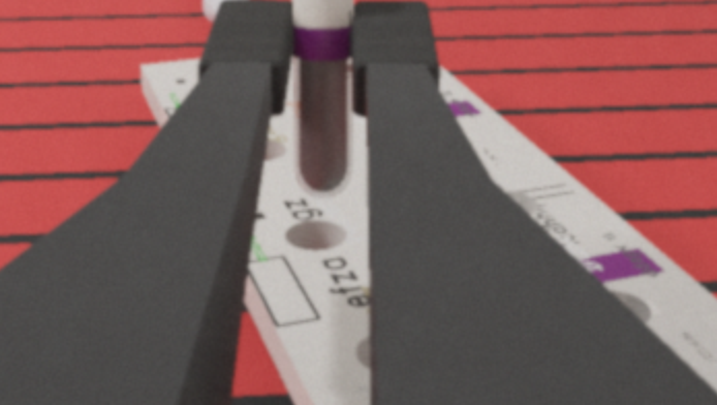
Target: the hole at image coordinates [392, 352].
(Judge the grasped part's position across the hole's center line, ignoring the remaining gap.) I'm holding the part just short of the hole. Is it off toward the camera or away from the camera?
It's off away from the camera.
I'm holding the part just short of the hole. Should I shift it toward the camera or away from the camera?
I should shift it toward the camera.
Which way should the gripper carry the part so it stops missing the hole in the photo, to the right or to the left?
It should carry it to the right.
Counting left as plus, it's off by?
9.7 mm
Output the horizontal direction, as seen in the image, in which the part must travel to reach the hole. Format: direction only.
right
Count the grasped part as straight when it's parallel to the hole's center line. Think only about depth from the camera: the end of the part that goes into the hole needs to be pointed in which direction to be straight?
Away from the camera
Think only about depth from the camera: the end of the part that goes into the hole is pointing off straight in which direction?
Toward the camera
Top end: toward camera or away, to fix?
toward
